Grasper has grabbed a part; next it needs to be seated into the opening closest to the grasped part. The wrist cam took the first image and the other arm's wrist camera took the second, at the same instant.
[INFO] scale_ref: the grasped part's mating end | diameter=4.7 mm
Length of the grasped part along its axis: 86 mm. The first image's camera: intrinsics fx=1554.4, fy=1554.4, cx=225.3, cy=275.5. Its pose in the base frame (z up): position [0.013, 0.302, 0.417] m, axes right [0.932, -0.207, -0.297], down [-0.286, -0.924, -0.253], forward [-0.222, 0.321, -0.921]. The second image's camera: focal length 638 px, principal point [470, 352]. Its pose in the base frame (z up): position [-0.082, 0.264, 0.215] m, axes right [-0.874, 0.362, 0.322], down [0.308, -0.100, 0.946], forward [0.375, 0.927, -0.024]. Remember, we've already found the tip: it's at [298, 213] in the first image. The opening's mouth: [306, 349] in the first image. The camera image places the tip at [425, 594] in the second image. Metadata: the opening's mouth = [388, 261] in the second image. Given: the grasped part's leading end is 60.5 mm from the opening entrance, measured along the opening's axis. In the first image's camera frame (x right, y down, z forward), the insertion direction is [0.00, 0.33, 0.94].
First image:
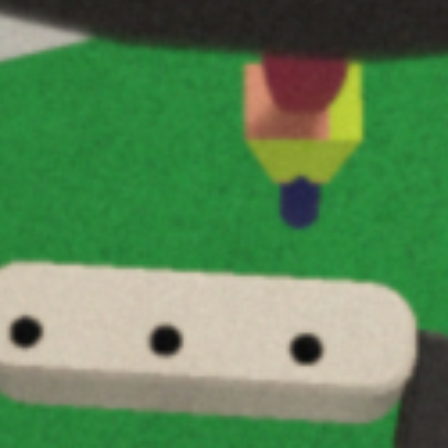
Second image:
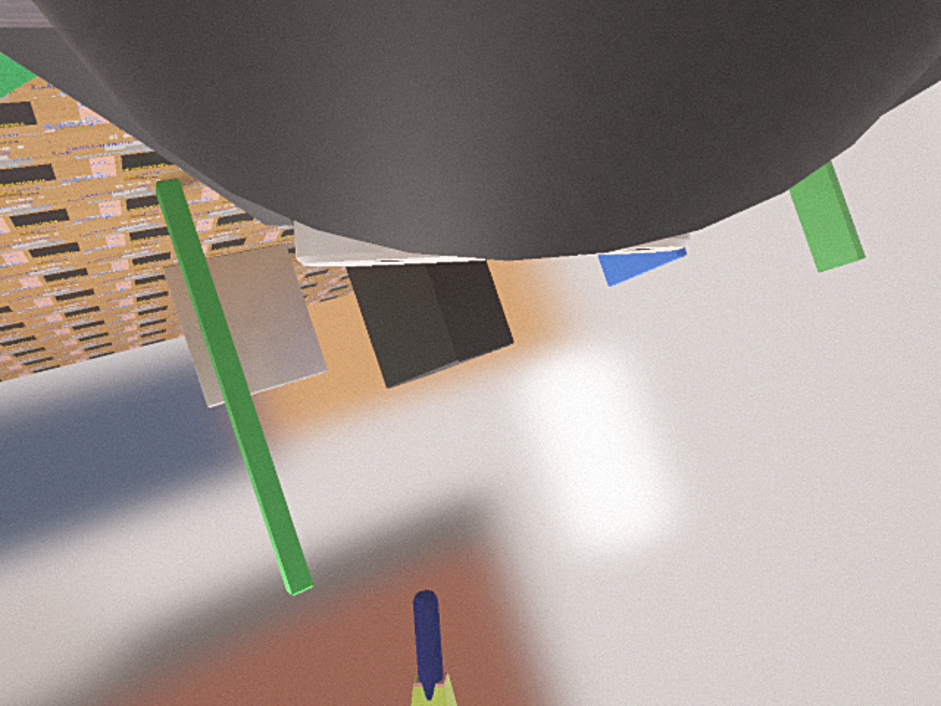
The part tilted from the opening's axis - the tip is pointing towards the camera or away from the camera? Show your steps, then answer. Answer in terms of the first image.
If it were straight, the part would be seen about 22° from end-on
It's seen about 19° from end-on
Its tail end leans 22 - 19 = 3° towards the camera, so its tip points away from the camera
So: away
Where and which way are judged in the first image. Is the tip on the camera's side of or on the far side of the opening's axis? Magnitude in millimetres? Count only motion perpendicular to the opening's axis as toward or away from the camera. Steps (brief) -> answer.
The first image: tip at [298, 213], opening at [306, 349]
The second image: tip at [425, 594], opening at [388, 261]
Let g be the gap along the axis, d the offset away from the first image's camera, and s the offset to the right in the first image
s ≈ -3.7 mm
In the first image it looks 15.3 mm out along the axis: 0.29 g + 0.96 d + 0.03 s = 15.3
In the second image it looks 60.3 mm out along the axis: 1.0 g + 0.06 d + 0.01 s = 60.3
Solving: g = 60.5 mm, d = -2.2 mm
So: camera's side, 2.2 mm
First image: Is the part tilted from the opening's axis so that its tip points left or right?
right
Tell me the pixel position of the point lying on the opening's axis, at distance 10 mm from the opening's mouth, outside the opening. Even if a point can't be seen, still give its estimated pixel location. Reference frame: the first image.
[310, 330]
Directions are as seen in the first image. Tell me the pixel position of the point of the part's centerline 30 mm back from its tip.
[302, 112]
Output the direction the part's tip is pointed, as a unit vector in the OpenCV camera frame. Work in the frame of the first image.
[0.03, 0.29, 0.96]
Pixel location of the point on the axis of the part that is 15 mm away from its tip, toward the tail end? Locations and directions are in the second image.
[430, 674]
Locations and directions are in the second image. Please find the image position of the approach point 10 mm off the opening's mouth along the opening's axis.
[391, 317]
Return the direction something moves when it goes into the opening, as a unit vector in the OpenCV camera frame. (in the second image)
[-0.04, -1.00, -0.09]
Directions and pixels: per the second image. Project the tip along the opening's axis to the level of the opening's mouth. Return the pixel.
[408, 259]
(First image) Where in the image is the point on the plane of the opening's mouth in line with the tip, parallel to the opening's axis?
[280, 358]
